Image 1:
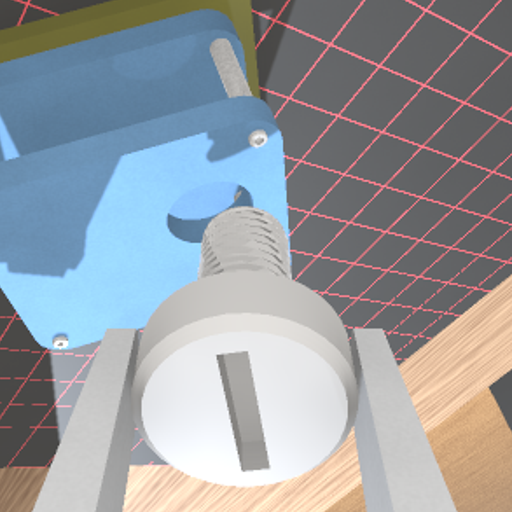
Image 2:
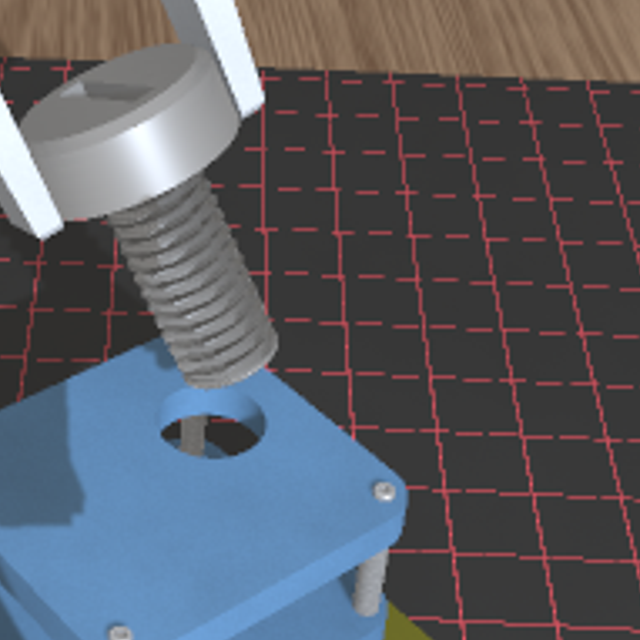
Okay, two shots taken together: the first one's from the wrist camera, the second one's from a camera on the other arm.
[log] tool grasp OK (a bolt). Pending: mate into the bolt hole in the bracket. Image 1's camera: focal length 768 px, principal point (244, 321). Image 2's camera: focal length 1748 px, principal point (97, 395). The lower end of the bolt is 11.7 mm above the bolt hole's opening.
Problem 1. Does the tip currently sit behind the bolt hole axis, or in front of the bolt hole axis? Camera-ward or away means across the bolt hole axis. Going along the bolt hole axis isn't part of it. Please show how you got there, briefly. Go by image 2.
Image 2: tip at (231, 361), bolt hole at (210, 420)
Image 1: tip at (244, 243), bolt hole at (210, 213)
Let g be the gap along the axis, d the offset away from image 2's camera, and s the offset to the right in image 2
s ≈ 3.1 mm
In image 2 it looks 11.5 mm out along the axis: 0.75 g + 0.66 d = 11.5
In image 1 it looks 8.8 mm out along the axis: 0.78 g - 0.43 d + 0.46 s = 8.8
Solving: g = 11.7 mm, d = 4.1 mm
Final answer: Behind

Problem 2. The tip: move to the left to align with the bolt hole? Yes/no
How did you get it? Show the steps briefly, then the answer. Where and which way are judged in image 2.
Tip at (231, 361), bolt hole at (210, 420)
Gap along the axis ≈ 11.7 mm
Pushed straight in, it lands at (228, 408)
Its miss has a component of 16.3 px to the right
Scale that way ≈ 5.25 px/mm
Offset = 16.3 / 5.25 = 3.1 mm
Final answer: Yes

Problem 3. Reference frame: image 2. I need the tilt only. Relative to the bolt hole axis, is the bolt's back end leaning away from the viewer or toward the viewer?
Away

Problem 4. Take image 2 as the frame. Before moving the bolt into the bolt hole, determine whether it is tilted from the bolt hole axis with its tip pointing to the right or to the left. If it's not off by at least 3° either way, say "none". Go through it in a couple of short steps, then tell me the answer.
Tip at (231, 361)
50 mm back along its center line: (123, 128)
If it were straight, that would be at (250, 133)
The difference has a component of 127.8 px to the left
At about 5.82 px/mm, that's 127.8 / 5.82 = 22.0 mm
Its back end leans asin(22.0 / 50) = 26° that way, so its tip points to the right
Final answer: Right

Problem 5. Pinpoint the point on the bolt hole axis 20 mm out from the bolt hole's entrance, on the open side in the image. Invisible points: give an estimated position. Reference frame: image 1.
(233, 280)

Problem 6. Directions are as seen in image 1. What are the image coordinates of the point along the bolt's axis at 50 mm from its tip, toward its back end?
(244, 385)

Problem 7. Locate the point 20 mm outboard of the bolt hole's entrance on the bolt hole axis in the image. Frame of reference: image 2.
(216, 339)

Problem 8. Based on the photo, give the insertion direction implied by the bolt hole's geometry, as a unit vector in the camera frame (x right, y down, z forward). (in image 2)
[-0.01, 0.76, 0.65]

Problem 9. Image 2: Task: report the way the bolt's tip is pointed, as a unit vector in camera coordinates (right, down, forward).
[0.41, 0.81, 0.43]

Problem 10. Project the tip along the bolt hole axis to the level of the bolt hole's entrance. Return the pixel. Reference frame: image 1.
(230, 205)
